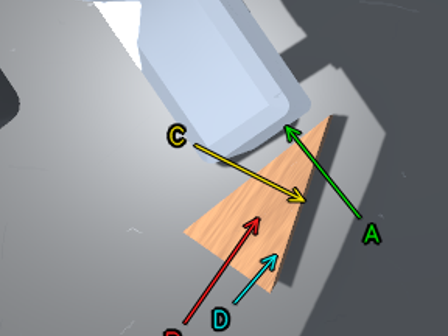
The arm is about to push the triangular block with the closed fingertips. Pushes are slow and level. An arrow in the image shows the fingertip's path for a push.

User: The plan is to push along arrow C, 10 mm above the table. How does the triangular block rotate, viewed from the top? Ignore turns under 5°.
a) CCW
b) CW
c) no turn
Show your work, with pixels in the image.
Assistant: The push goes from (195, 145) to (303, 200).
In the image, it goes mostly right.
The center of mass is at (265, 209).
The push's line passes above the center of mass.
Pushing right, above the center of mass, turns it clockwise.
Answer: b
